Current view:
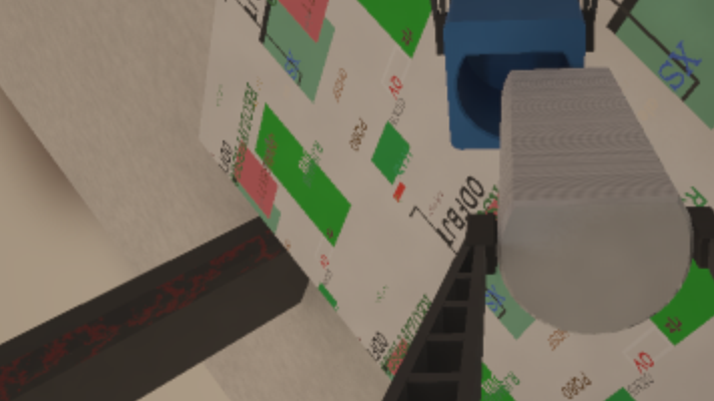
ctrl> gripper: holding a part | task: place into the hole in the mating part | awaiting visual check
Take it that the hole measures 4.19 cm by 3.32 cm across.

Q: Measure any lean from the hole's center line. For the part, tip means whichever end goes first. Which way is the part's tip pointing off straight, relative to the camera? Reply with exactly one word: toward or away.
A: away
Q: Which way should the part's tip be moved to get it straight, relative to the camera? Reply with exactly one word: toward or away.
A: toward
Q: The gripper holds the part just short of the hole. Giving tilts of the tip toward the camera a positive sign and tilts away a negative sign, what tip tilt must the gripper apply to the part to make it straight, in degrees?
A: +8.1°
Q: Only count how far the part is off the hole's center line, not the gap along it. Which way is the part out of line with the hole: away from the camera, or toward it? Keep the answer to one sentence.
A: It is out of line away from the camera.
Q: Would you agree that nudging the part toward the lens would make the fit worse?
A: No
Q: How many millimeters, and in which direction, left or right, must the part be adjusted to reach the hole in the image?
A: 15.2 mm, left
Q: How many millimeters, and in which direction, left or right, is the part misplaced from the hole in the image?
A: 15.2 mm, right
